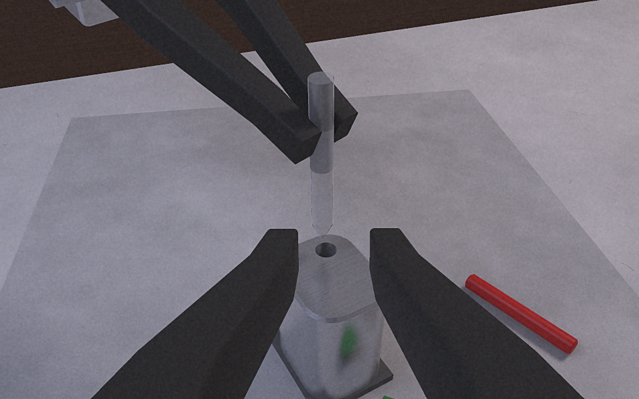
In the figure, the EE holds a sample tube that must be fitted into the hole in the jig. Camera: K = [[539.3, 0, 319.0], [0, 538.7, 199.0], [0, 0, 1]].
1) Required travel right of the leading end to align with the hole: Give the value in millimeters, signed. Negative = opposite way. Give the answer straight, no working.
1.5
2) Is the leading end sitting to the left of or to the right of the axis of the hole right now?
Left
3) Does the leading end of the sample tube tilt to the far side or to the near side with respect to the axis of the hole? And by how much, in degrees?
Far side, 3°
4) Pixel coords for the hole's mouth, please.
(326, 249)
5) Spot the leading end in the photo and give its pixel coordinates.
(322, 236)
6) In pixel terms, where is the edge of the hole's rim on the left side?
(315, 249)
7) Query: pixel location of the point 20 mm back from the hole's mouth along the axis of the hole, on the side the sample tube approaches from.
(326, 213)
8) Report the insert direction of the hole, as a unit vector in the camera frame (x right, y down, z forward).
[0.00, 0.79, 0.62]
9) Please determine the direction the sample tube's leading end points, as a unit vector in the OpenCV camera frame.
[0.01, 0.75, 0.66]
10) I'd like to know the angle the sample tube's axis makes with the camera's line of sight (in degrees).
45°
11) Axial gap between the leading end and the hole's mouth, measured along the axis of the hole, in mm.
7.8 mm
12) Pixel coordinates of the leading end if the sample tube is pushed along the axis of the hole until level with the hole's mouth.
(322, 250)
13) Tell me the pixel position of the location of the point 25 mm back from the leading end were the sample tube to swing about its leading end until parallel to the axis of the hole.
(322, 187)
